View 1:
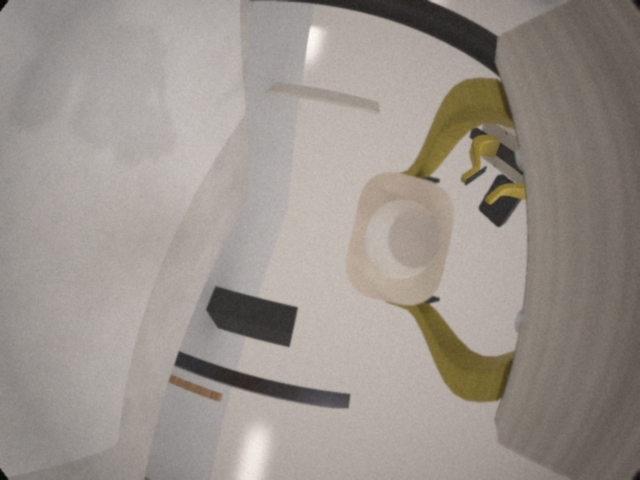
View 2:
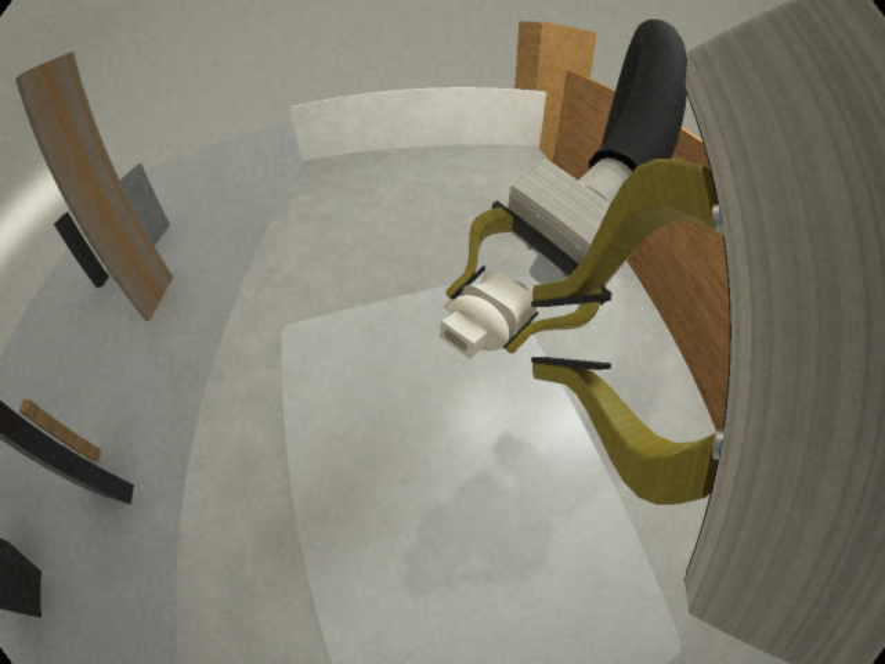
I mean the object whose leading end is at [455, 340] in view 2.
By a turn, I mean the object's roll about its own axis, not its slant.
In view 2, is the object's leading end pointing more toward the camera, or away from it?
toward
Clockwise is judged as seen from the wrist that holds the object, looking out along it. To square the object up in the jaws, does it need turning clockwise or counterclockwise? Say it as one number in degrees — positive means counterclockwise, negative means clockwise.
+13
